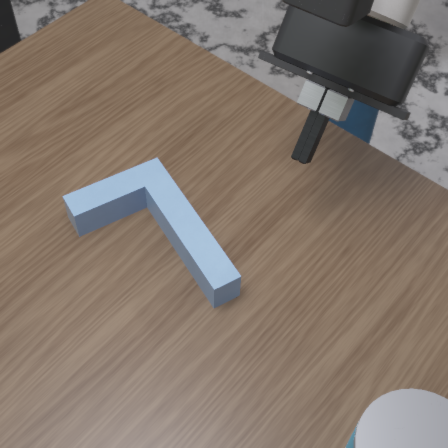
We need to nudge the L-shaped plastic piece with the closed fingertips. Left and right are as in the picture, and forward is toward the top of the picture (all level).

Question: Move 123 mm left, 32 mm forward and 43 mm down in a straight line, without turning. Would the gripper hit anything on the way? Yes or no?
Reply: Yes
